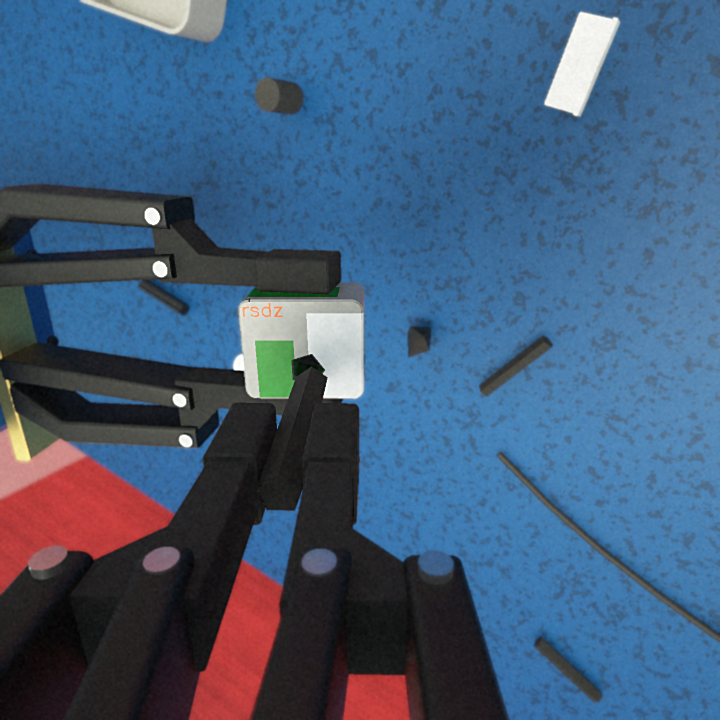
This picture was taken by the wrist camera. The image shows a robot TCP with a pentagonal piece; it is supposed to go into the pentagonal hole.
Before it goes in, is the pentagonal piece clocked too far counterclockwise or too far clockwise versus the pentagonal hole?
counterclockwise
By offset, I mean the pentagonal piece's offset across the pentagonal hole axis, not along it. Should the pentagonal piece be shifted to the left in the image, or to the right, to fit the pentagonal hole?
It should be shifted to the left.
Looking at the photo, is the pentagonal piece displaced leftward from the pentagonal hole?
No
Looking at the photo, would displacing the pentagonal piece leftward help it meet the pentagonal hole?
Yes
